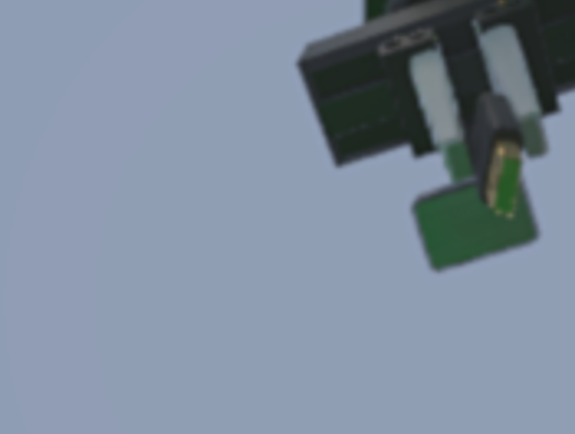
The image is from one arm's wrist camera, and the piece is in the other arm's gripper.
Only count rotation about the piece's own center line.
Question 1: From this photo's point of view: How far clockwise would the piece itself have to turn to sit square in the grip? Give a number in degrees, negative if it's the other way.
-27

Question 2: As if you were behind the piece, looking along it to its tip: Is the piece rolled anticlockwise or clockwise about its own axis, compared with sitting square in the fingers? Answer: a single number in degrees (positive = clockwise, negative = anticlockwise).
-27
